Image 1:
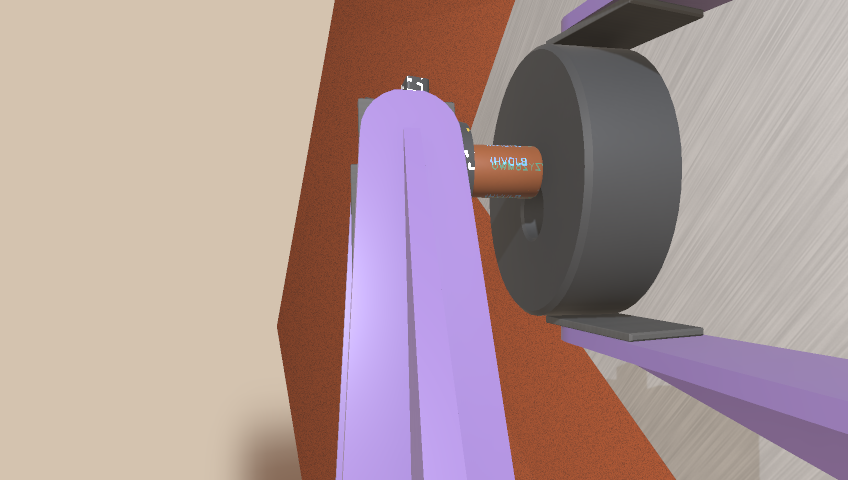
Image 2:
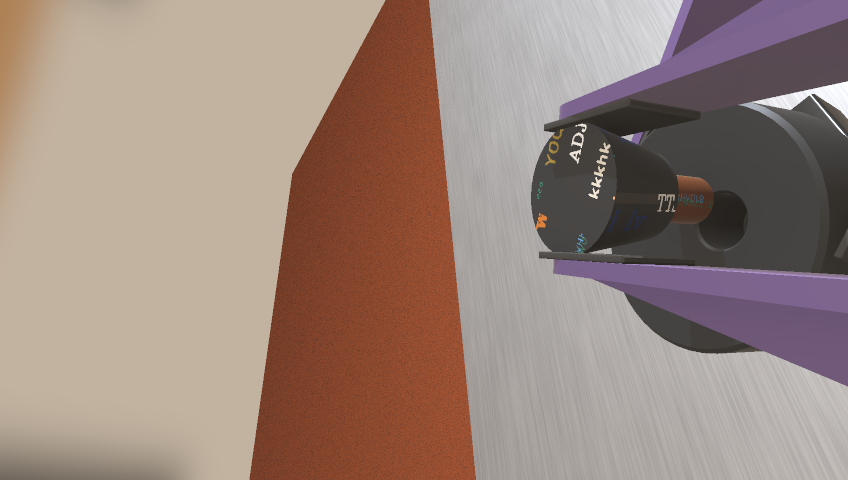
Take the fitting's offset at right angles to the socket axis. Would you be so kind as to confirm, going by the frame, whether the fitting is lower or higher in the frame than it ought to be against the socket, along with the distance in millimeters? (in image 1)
Higher, 8.3 mm
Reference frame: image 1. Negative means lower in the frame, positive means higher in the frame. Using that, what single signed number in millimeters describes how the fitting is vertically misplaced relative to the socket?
+8.3 mm
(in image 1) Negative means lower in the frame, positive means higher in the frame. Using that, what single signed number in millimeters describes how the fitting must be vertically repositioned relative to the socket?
-8.3 mm
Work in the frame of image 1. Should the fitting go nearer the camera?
No
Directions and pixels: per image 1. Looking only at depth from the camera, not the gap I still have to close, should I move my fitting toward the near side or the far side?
Toward the far side.
